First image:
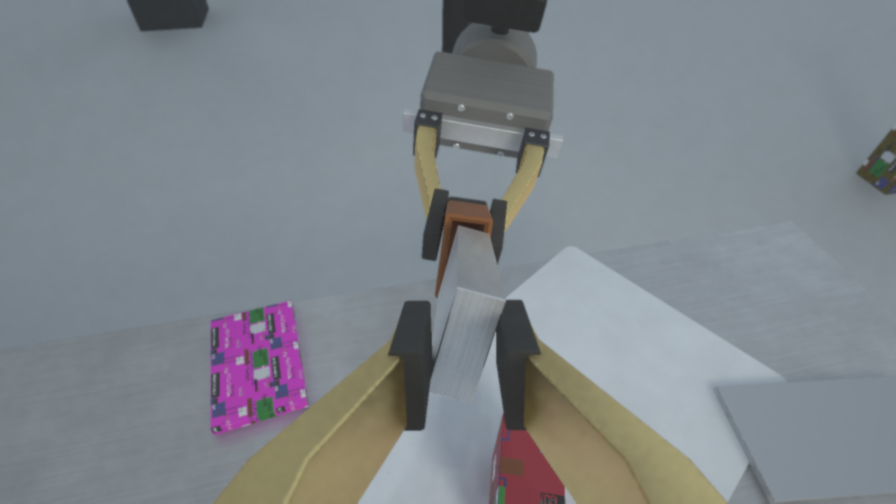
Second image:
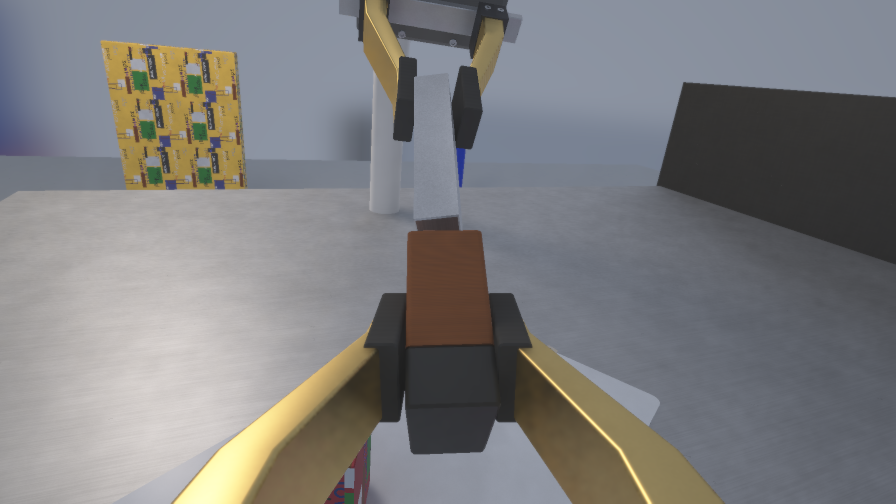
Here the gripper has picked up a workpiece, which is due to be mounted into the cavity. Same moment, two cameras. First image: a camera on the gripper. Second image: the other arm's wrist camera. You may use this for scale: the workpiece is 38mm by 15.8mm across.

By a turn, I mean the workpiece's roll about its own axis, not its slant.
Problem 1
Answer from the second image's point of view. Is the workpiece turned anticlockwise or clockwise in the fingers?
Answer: anticlockwise
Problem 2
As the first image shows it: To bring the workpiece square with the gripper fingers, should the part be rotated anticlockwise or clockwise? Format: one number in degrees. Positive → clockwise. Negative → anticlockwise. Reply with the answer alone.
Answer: -17
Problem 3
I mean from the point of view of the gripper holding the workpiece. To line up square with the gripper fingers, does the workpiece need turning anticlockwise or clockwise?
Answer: anticlockwise
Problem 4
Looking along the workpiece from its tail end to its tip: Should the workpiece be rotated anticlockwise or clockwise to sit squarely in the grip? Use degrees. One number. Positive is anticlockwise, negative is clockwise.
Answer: +17
